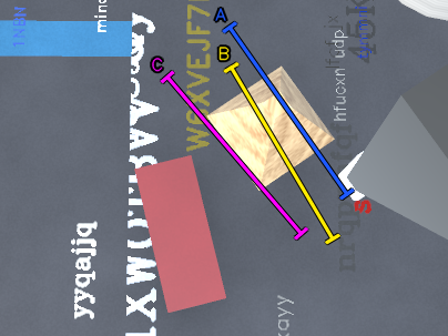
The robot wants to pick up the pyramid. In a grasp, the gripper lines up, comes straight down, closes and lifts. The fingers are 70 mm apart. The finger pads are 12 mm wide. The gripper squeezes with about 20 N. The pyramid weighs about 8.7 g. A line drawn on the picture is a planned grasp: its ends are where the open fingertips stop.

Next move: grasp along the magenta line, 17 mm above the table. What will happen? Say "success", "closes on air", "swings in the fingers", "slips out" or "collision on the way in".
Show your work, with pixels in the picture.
Open fingertips: (167, 77) and (301, 233)
Way in: clear.
Between the pads: nothing. They close 3 mm to the side of it.
Answer: closes on air
